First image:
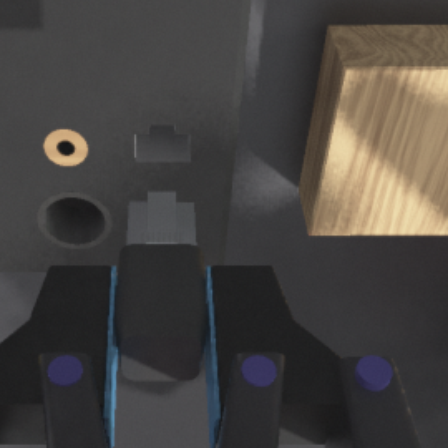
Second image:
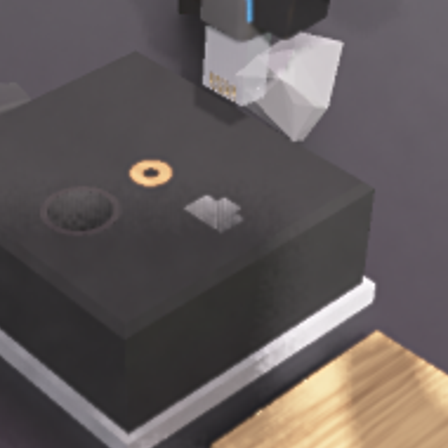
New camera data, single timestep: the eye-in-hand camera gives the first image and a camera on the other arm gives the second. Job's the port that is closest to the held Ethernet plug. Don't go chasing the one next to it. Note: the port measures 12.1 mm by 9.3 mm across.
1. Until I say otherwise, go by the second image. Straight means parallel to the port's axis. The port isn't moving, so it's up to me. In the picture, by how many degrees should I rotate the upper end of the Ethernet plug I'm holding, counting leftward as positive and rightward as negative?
3°
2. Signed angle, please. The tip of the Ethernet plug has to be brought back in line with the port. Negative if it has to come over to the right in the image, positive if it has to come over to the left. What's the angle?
-3°
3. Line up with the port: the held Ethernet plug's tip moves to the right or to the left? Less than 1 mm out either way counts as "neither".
Left
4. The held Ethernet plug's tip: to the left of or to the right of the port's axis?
Right
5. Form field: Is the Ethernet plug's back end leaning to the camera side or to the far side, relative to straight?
The back end leans 3° to the far side.
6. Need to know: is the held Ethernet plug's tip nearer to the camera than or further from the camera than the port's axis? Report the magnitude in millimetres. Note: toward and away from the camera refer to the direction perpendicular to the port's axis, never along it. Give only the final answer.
Further, 4 mm
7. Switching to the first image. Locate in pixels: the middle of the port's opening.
x=162, y=148
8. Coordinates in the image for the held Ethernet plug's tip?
x=161, y=216
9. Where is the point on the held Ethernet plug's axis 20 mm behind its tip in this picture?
x=161, y=289
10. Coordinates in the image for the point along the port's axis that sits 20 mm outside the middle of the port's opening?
x=162, y=207
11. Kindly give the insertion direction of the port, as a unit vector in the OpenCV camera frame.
[0.00, -0.73, 0.68]
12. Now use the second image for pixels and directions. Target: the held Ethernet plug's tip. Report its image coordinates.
x=233, y=91
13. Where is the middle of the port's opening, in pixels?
x=213, y=213
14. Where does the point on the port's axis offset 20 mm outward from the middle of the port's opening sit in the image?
x=215, y=136
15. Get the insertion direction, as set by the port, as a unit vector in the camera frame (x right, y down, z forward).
[0.03, 0.71, 0.71]
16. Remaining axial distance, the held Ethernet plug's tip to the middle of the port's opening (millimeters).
29 mm
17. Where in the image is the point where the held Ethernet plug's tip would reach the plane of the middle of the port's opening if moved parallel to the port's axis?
x=229, y=203
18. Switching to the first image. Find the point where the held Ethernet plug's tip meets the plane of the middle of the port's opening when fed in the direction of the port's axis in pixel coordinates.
x=161, y=128
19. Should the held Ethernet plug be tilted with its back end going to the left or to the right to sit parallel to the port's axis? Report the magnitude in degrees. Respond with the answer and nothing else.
0°
